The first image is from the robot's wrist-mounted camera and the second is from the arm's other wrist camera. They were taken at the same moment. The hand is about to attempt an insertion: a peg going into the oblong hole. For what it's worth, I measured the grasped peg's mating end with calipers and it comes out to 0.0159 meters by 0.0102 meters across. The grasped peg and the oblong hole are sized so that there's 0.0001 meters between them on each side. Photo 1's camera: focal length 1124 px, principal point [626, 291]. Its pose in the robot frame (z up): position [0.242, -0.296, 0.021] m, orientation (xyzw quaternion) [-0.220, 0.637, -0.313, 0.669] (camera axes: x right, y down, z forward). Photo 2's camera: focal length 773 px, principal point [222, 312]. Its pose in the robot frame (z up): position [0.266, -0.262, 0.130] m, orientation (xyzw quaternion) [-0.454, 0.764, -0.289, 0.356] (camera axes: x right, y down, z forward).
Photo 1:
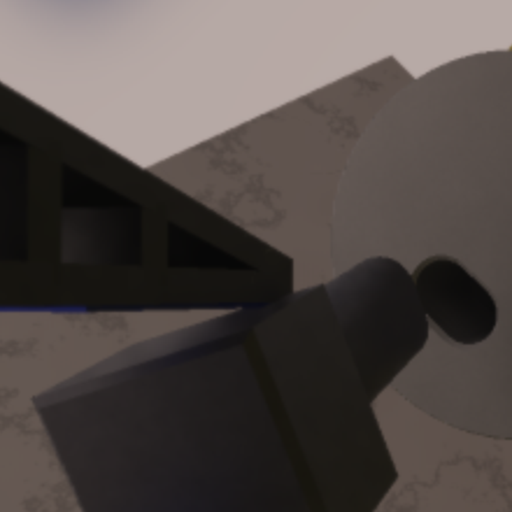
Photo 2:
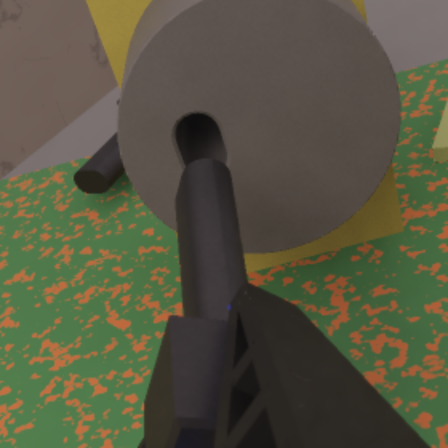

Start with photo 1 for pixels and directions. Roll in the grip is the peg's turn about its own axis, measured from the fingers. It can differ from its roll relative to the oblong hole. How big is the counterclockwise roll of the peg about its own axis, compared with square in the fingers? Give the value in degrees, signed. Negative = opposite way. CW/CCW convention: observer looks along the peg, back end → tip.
17

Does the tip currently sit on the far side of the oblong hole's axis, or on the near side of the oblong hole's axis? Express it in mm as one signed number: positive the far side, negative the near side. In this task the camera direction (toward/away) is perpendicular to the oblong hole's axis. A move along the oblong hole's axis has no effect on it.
0.7

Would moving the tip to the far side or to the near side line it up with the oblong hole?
Near side

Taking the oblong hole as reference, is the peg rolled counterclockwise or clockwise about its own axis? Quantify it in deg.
Clockwise, 30°

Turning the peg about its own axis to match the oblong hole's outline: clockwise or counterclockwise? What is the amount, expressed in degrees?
Counterclockwise, 30°

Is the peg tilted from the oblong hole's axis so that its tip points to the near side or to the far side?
Far side

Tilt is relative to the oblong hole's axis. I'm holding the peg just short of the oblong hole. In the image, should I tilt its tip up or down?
Down

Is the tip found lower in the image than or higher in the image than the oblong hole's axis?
Higher
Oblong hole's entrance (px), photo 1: [454, 302]
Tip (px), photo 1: [388, 308]
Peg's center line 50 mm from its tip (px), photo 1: [252, 421]
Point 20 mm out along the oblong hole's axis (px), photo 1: [406, 314]
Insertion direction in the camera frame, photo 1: [0.21, -0.08, 0.98]
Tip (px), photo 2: [202, 190]
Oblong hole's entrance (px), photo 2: [201, 147]
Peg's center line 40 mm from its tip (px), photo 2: [219, 338]
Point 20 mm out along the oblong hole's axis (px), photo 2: [203, 187]
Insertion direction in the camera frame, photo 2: [-0.05, -0.59, 0.80]
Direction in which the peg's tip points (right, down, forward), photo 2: [-0.09, -0.73, 0.68]
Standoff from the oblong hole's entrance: 24.3 mm
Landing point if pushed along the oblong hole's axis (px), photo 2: [200, 140]
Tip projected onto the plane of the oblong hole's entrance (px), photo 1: [447, 294]
